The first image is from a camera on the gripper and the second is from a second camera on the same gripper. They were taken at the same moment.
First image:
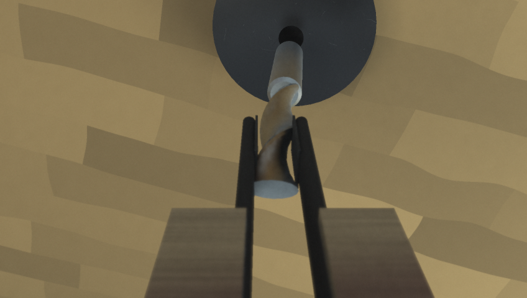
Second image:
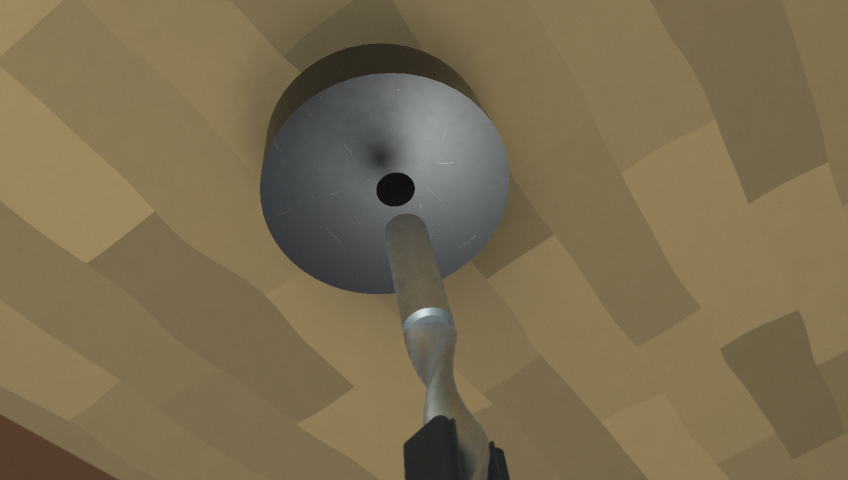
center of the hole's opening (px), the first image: [291, 38]
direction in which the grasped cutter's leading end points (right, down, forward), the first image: [0.10, -0.52, 0.85]
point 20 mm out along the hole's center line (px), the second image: [402, 220]
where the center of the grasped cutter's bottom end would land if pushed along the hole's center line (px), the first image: [291, 38]
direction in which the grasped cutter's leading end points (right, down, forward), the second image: [-0.15, -0.53, 0.83]
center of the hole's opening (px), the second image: [395, 189]
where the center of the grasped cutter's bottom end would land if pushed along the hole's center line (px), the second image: [395, 189]
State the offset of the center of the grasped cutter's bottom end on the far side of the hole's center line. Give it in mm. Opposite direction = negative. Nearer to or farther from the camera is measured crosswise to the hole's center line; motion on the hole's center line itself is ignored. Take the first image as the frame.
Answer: 0
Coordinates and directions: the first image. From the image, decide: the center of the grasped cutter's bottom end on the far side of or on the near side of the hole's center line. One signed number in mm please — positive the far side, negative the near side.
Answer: 0
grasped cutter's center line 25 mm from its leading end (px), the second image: [416, 278]
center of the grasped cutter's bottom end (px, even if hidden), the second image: [405, 229]
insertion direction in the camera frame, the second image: [-0.15, -0.53, 0.83]
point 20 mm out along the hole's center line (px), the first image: [289, 50]
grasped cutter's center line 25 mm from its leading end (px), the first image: [286, 73]
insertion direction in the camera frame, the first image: [0.10, -0.52, 0.85]
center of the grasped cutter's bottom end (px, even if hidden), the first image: [289, 53]
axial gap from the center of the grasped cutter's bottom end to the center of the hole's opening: 25 mm
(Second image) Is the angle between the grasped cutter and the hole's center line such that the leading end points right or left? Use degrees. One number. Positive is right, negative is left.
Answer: 0
